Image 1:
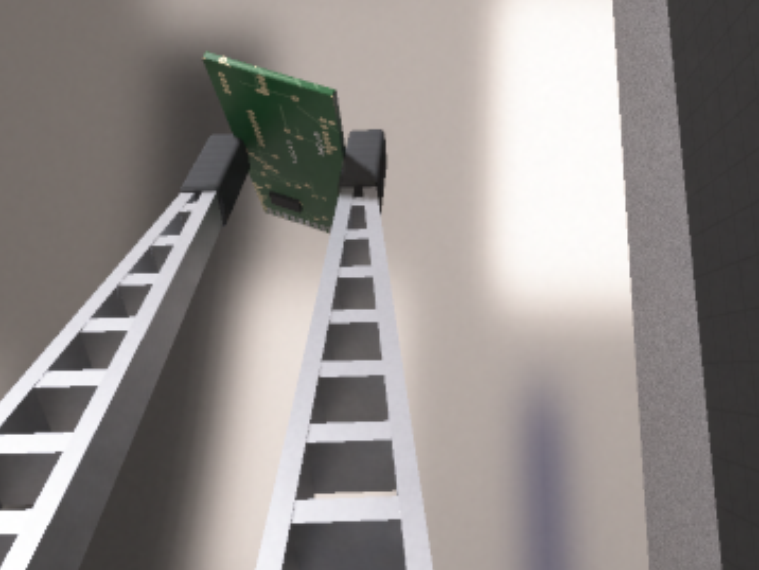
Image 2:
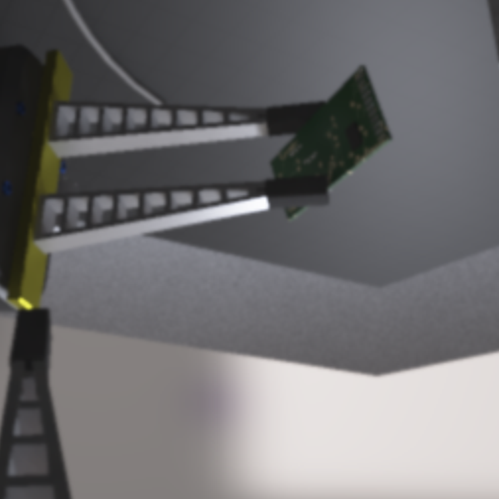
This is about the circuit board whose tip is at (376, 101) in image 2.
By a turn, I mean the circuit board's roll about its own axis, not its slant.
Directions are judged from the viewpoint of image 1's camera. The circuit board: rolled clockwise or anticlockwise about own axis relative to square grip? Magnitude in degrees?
Clockwise, 19°
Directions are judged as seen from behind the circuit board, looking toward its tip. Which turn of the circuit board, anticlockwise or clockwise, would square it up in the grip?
Anticlockwise
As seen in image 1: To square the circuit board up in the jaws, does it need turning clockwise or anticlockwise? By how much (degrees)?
Anticlockwise, 19°
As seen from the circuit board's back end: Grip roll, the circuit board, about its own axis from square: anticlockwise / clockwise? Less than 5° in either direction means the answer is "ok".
Clockwise
